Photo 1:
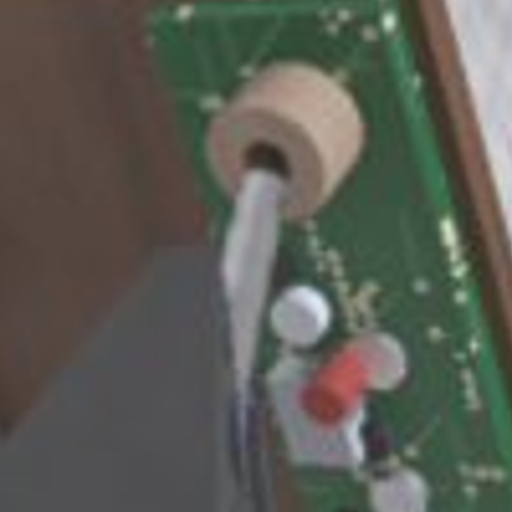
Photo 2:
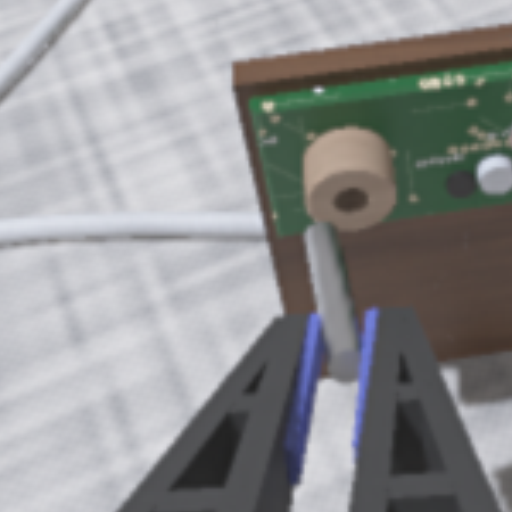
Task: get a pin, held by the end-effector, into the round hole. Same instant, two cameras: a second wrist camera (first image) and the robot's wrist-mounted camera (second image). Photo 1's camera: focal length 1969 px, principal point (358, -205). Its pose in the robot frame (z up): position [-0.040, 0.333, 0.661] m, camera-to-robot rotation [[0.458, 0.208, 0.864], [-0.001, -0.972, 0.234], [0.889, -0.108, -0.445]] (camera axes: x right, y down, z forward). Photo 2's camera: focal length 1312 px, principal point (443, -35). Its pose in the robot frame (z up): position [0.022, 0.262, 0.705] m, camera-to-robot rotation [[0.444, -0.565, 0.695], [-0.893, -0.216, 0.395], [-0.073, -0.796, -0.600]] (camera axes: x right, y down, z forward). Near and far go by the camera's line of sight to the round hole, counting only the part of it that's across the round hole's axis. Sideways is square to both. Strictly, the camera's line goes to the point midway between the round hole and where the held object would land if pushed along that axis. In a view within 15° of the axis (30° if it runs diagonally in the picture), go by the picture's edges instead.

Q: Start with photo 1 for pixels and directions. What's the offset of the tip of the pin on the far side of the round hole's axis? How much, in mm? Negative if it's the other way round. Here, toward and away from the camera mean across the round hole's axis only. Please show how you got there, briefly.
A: Photo 1: tip at (262, 193), round hole at (266, 164)
Photo 2: tip at (322, 236), round hole at (351, 200)
Let g be the gap along the axis, d the offset away from photo 1's camera, and s the offset to the right in photo 1
s ≈ 1.4 mm
In photo 1 it looks 2.2 mm out along the axis: 0.66 g + 0.75 d = 2.2
In photo 2 it looks -4.4 mm across the axis (right is positive): 0.7 d + 0.71 s = -4.4
Solving: g = 12.1 mm, d = -7.7 mm
Answer: -7.7
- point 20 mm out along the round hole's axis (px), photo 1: (172, 281)
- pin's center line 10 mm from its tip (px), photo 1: (246, 260)
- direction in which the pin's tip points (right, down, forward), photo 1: [0.09, -0.40, 0.91]
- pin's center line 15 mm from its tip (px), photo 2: (334, 297)
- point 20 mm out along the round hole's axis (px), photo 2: (361, 309)
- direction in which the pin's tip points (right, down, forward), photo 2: [-0.19, -0.33, 0.93]
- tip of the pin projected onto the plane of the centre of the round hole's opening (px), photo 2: (318, 173)
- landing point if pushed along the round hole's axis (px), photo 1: (315, 125)

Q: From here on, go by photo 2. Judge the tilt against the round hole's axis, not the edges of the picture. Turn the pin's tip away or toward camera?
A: toward

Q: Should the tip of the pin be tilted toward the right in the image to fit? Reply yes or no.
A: yes

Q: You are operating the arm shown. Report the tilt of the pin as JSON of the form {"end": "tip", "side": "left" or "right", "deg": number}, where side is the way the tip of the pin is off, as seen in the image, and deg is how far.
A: {"end": "tip", "side": "left", "deg": 4}
